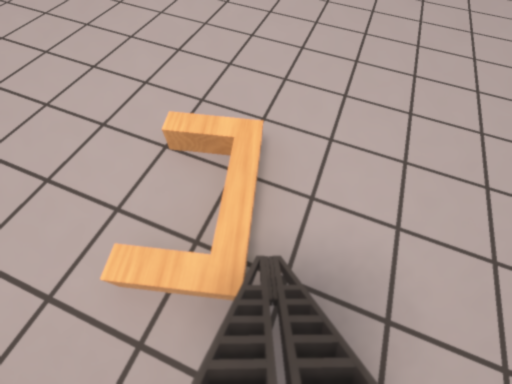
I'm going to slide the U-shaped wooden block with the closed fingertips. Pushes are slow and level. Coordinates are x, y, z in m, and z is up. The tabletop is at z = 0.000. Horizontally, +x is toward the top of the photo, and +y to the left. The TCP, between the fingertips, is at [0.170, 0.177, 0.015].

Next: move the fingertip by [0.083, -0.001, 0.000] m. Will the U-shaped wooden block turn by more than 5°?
No

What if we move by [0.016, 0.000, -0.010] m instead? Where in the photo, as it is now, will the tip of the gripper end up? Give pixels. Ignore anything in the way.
[266, 234]

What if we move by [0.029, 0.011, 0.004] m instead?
[246, 202]
